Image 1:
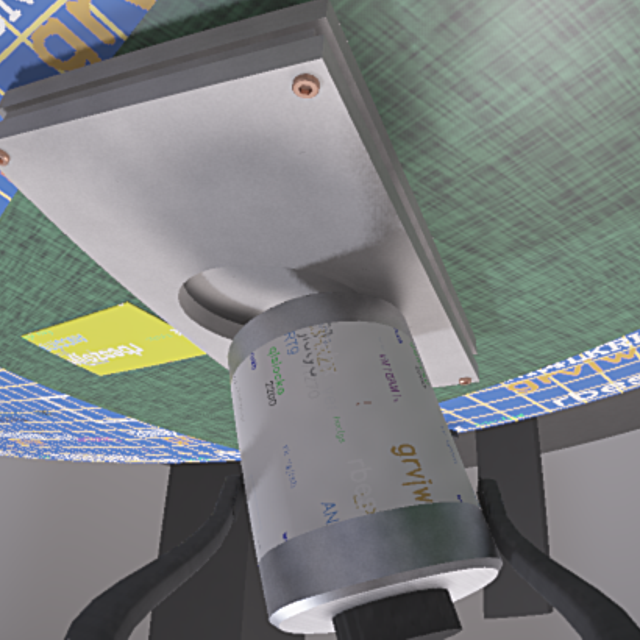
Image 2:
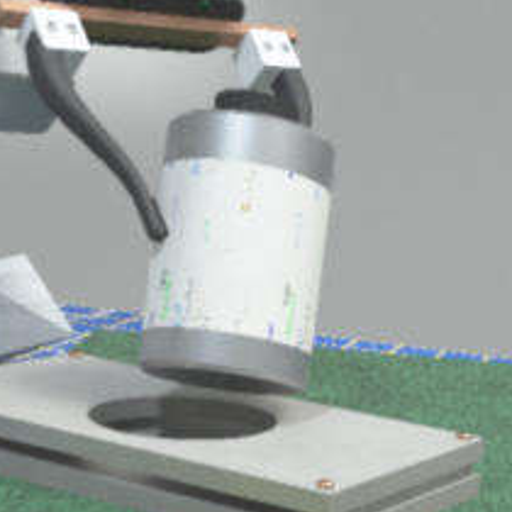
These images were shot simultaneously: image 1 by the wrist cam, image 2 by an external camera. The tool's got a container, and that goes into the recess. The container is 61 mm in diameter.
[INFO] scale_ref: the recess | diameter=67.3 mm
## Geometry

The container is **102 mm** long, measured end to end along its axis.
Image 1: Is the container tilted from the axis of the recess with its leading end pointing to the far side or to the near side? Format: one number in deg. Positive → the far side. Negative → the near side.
+14
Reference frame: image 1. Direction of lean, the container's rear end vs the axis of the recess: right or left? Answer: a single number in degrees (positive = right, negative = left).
+13
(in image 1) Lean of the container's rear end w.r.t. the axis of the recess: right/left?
right
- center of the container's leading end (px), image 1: [318, 347]
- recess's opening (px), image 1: [274, 313]
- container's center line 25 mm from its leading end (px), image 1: [334, 409]
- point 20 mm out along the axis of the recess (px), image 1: [269, 366]
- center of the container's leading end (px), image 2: [222, 381]
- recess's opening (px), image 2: [183, 417]
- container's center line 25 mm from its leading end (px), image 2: [230, 313]
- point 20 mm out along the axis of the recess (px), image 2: [184, 361]
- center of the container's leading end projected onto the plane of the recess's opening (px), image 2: [221, 413]
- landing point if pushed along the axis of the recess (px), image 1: [320, 316]
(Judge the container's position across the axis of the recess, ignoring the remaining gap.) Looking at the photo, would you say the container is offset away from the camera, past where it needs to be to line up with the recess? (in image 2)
Yes
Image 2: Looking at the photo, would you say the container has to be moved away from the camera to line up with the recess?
No
